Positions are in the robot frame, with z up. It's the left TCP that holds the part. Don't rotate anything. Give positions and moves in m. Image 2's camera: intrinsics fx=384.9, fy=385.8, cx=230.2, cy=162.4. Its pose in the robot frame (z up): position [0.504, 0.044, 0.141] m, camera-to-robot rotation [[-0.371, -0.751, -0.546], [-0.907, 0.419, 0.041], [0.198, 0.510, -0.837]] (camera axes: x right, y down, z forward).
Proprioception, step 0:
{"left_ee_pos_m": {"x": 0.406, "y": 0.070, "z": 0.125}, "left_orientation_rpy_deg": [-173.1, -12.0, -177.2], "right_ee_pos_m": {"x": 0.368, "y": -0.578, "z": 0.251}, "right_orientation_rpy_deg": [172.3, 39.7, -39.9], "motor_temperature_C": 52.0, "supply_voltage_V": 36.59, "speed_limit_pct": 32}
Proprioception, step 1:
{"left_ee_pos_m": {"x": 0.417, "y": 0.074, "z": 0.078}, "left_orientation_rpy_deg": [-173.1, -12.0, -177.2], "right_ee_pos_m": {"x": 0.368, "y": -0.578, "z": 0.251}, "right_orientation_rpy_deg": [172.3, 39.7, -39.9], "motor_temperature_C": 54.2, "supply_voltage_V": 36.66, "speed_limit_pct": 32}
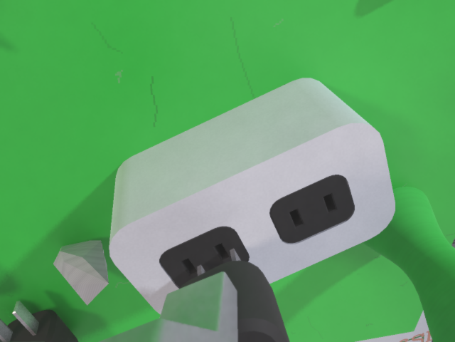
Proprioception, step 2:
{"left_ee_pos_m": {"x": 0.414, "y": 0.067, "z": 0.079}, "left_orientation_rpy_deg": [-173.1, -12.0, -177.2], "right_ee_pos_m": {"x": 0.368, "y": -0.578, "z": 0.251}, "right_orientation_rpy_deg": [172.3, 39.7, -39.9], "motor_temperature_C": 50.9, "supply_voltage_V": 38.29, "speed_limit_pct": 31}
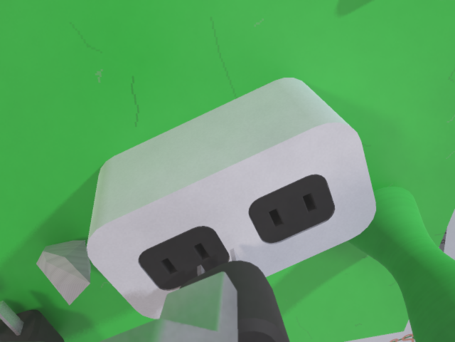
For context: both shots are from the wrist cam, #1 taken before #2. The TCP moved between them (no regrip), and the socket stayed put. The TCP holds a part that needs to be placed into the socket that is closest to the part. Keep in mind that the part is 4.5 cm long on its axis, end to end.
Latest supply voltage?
38.29 V

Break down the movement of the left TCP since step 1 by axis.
{"x": -0.003, "y": -0.007, "z": 0.001}

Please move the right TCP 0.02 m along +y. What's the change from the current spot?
{"x": 0.000, "y": 0.020, "z": 0.000}
